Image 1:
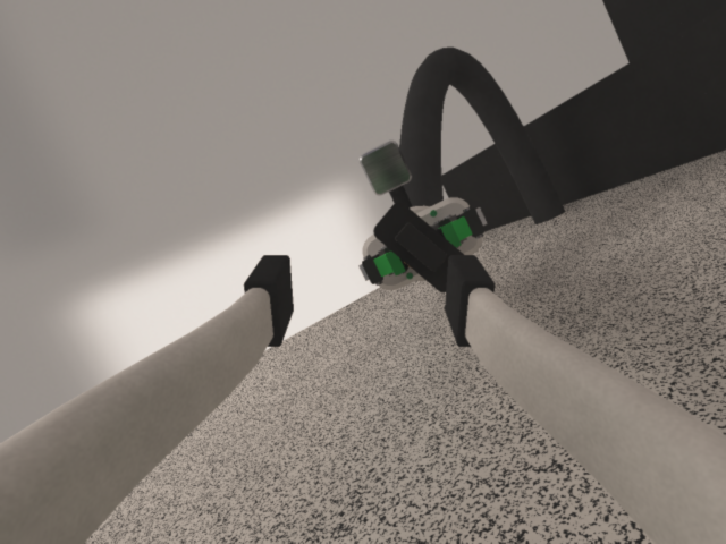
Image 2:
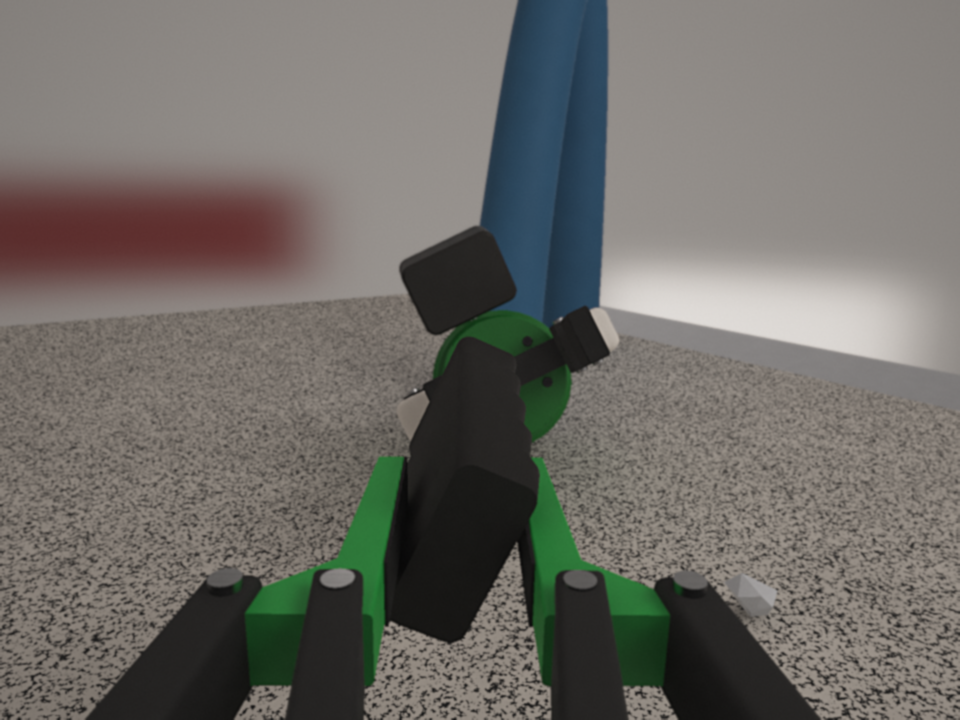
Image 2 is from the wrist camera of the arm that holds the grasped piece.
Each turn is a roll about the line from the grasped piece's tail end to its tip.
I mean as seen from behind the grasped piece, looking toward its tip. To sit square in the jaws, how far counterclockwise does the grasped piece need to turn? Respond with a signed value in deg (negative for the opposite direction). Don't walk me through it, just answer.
24
